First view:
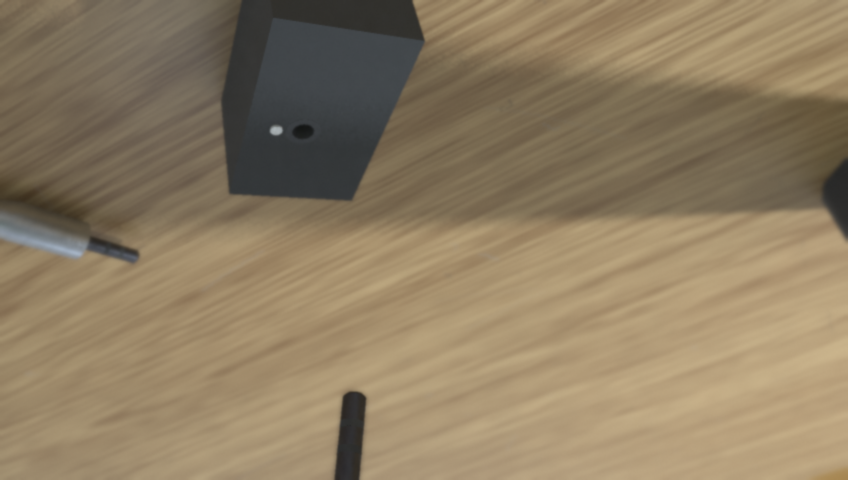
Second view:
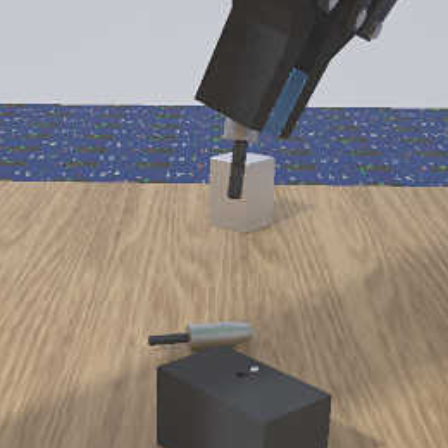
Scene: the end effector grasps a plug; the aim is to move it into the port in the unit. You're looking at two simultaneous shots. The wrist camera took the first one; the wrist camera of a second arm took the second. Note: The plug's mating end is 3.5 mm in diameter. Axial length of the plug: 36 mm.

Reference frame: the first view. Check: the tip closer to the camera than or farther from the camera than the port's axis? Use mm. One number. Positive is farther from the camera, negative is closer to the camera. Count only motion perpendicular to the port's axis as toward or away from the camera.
3.3
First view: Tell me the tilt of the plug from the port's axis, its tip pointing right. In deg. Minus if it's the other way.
14
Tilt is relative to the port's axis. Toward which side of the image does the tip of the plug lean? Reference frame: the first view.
Right
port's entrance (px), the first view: (303, 131)
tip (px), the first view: (354, 393)
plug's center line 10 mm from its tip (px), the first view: (348, 464)
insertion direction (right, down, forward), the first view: [-0.21, -0.82, 0.53]
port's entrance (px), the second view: (241, 375)
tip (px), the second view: (233, 198)
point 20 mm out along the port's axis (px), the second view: (244, 304)
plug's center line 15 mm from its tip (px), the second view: (241, 136)
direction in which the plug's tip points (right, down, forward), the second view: [-0.12, 0.98, 0.18]
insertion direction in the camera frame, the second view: [0.00, 0.92, 0.40]
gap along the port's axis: 47.3 mm
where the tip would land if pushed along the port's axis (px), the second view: (228, 373)
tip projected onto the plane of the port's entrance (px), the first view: (312, 143)
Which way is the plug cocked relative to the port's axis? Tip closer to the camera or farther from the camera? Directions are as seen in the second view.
closer
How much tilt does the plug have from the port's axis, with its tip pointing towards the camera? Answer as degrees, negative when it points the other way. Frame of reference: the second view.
13
